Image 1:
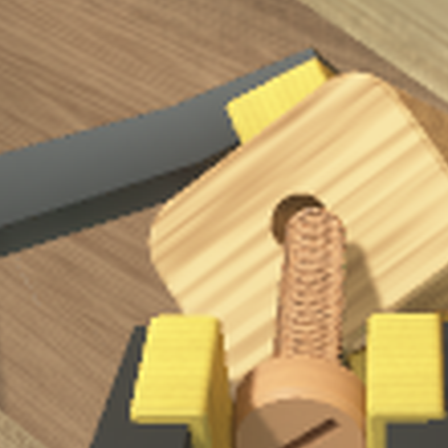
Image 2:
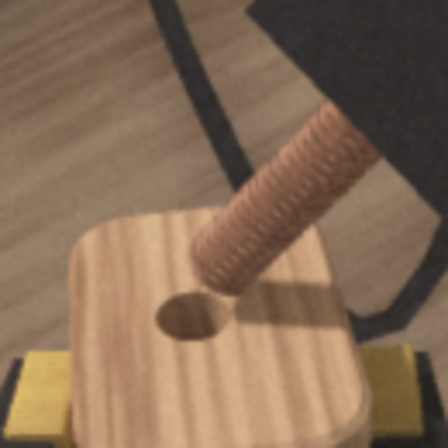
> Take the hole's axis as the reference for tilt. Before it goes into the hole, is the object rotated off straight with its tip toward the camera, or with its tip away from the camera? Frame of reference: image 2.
It's rotated with its tip away from the camera.
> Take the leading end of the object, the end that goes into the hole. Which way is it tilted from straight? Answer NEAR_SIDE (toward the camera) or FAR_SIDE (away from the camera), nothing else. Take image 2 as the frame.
FAR_SIDE
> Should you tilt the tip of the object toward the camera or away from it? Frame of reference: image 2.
toward
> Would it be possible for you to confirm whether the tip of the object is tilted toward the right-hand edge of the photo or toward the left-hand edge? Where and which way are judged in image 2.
It is tilted toward the left-hand edge.
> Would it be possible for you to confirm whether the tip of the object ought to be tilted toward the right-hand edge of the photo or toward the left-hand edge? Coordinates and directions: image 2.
It ought to be tilted toward the right-hand edge.
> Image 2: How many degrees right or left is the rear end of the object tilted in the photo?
36° right.
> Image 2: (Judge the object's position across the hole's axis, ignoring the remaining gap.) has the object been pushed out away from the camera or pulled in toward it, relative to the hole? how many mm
pushed out away from the camera, 2 mm
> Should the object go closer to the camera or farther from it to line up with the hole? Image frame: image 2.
Closer
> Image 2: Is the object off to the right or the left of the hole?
It's off to the right.
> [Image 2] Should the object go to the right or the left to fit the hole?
It should go to the left.
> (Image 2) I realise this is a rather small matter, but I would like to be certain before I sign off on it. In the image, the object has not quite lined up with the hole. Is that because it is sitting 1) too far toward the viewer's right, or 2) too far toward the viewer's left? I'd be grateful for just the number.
1
